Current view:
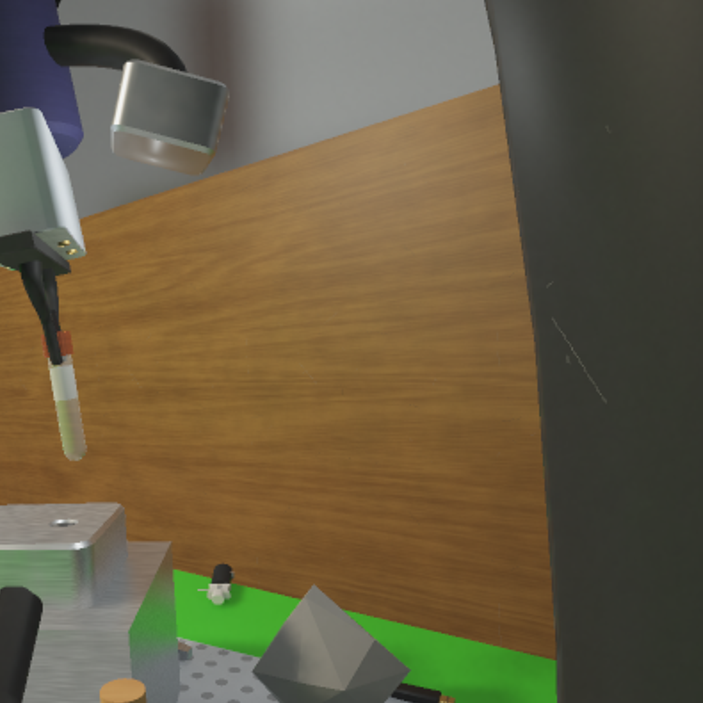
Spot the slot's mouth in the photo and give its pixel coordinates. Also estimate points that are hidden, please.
(63, 523)

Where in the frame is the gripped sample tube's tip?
(76, 459)

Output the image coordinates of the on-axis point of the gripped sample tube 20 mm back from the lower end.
(69, 418)

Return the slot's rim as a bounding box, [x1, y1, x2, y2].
[50, 519, 75, 526]

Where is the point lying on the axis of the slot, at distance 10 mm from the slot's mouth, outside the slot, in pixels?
(61, 502)

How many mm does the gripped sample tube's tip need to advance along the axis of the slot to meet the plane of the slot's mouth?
30.0 mm

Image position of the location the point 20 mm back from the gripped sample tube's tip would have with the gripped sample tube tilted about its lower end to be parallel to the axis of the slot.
(73, 417)

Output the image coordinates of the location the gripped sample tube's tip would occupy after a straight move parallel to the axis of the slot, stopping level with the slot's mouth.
(81, 522)

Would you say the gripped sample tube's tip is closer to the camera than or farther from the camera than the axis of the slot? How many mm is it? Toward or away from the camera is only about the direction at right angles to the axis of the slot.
Unclear from this view: probably between 6.0 mm closer and 9.0 mm farther. A closer look or another angle would help.

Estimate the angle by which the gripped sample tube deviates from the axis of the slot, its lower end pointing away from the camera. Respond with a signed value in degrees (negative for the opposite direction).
4

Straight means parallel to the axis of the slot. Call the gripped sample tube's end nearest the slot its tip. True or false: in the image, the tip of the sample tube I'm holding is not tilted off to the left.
True

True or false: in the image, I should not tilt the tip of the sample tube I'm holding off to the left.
False

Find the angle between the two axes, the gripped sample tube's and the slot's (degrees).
6
